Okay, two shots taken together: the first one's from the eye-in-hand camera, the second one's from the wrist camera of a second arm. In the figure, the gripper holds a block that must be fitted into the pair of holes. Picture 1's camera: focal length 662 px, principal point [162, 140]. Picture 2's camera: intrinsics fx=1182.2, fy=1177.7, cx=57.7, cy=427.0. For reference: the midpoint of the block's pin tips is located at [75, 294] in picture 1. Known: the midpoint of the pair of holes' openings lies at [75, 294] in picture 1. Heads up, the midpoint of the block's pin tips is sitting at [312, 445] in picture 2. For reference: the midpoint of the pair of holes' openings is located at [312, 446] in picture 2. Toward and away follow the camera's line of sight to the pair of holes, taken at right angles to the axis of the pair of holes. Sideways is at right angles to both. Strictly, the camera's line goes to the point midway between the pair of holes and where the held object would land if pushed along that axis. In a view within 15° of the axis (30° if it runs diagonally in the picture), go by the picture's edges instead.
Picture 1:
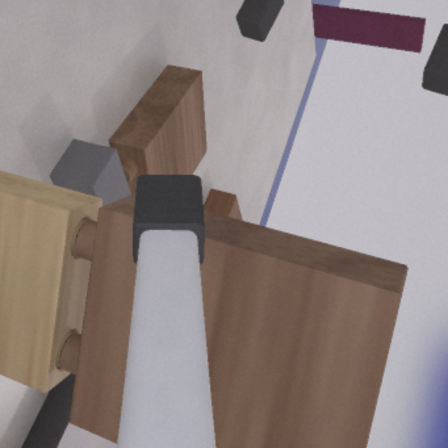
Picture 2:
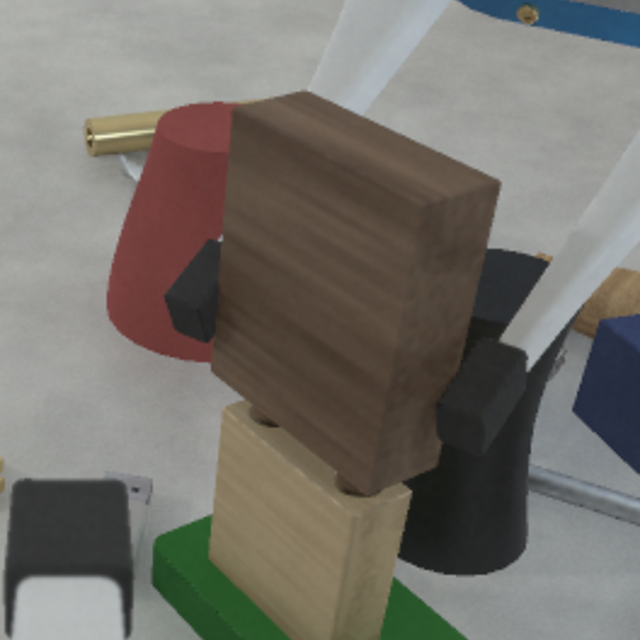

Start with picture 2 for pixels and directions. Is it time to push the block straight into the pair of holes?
Yes. It's lined up and straight, so push it straight in.
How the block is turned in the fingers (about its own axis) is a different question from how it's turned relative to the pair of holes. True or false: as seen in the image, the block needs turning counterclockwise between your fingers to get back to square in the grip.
True
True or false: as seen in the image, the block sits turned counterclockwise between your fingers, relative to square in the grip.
False
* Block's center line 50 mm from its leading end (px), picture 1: [314, 378]
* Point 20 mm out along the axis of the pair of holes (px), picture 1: [161, 324]
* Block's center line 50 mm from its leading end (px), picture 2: [349, 203]
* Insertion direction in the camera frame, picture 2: [0.00, 0.81, 0.59]
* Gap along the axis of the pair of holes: 0.2 mm
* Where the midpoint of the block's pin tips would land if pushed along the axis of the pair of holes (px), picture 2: [312, 446]
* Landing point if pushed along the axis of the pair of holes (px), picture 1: [75, 294]
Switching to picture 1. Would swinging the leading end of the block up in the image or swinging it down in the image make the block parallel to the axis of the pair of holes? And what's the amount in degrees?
Down, 0.2°
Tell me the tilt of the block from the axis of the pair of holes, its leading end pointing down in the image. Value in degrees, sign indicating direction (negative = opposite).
-0.2
